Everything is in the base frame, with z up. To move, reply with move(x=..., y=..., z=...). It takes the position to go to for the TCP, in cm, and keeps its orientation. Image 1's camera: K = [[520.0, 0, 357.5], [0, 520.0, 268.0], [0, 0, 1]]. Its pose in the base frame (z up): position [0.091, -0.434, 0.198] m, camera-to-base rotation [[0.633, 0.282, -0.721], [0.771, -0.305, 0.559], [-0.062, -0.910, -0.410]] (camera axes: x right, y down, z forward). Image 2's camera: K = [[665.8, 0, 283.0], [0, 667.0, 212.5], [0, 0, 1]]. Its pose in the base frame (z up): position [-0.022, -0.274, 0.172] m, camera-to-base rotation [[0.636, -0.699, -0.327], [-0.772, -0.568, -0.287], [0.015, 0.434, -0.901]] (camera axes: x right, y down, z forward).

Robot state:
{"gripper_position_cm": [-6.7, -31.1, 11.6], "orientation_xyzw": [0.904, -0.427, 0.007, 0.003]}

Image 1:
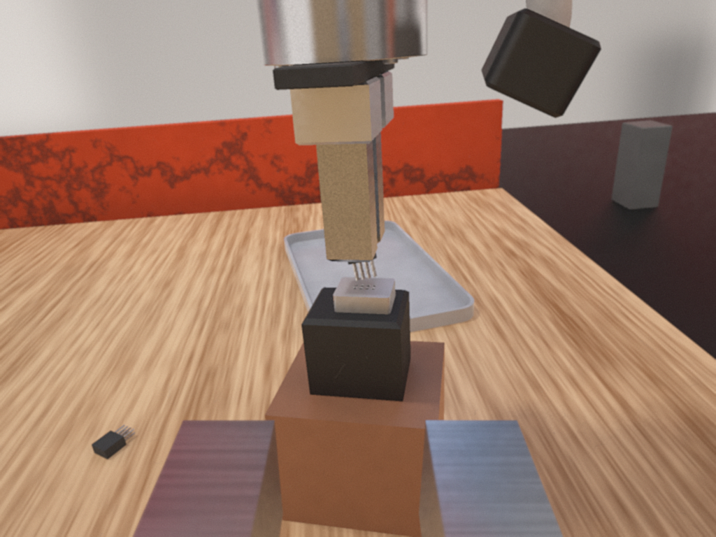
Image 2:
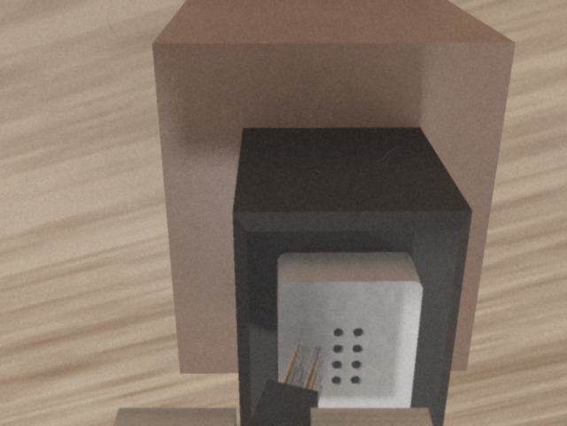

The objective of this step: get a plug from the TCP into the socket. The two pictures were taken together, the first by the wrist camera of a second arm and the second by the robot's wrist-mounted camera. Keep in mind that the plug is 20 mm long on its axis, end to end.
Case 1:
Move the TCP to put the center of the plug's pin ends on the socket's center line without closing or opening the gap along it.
move(x=-6.4, y=-31.5, z=11.6)
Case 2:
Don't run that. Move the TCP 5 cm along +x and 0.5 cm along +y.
move(x=-1.7, y=-30.6, z=11.6)
